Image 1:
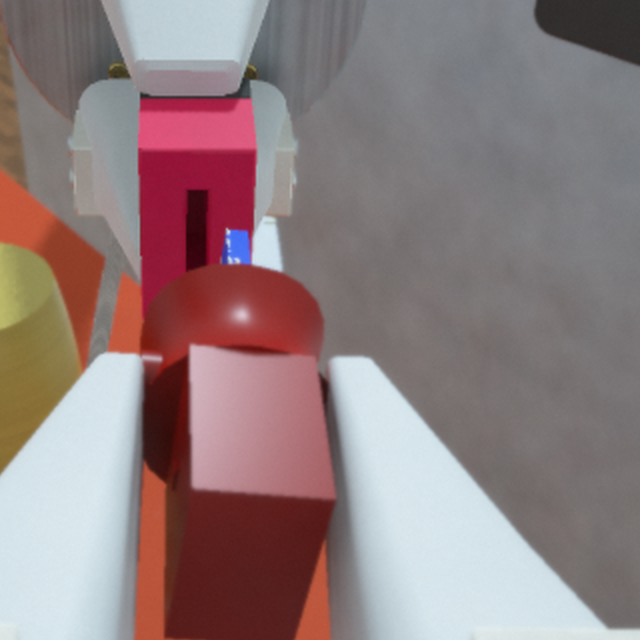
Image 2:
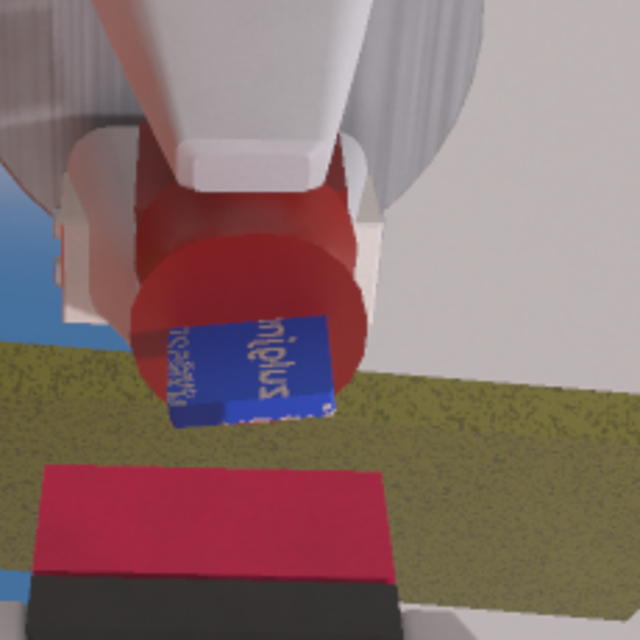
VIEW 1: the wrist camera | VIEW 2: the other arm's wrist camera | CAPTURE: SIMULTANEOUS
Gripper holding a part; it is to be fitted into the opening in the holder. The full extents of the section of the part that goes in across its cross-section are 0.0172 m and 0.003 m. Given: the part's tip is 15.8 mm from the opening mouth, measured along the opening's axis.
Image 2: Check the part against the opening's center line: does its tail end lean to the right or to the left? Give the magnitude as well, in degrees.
0°
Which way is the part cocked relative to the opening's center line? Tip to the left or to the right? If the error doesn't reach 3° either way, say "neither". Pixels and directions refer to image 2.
neither
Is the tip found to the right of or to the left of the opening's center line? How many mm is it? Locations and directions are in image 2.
Right, 4.4 mm
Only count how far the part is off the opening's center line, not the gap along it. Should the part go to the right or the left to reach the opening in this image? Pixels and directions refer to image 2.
The left
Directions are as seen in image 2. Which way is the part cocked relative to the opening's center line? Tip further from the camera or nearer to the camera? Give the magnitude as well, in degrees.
0°
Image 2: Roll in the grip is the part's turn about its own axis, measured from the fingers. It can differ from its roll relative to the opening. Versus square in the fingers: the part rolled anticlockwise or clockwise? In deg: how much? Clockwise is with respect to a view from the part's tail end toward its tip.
Clockwise, 7°
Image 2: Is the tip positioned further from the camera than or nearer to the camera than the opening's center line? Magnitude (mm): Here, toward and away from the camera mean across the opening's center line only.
Nearer, 3.9 mm
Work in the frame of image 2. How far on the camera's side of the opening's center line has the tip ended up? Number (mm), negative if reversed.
3.9
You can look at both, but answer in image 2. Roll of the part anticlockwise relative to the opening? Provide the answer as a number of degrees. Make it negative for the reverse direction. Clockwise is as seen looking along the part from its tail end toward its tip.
-7
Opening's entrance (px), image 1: (196, 239)
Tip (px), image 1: (227, 277)
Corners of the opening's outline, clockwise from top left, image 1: (186, 191), (207, 191), (206, 285), (186, 285)
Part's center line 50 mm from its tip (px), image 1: (244, 542)
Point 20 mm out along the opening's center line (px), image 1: (199, 319)
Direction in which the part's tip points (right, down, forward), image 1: [-0.04, -0.63, 0.78]
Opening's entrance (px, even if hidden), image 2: (210, 537)
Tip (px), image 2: (251, 411)
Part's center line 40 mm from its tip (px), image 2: (244, 221)
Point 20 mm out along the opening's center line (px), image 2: (209, 419)
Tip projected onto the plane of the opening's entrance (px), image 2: (255, 505)
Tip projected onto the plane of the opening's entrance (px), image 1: (223, 217)
